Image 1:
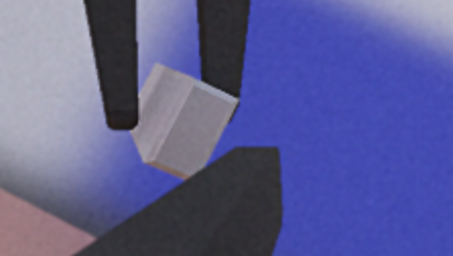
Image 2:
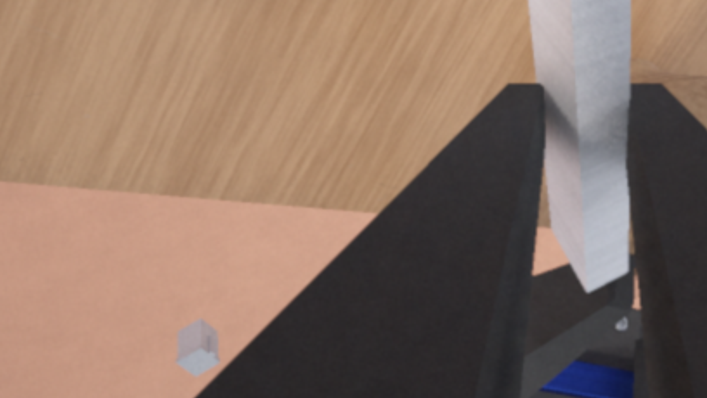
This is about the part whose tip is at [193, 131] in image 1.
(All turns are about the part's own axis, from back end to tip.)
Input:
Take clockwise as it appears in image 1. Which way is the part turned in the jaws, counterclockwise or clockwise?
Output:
Clockwise

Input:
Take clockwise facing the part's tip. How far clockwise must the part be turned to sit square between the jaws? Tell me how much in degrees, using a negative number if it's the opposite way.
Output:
-28

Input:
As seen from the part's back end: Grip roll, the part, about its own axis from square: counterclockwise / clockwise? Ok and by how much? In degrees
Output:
28° counterclockwise
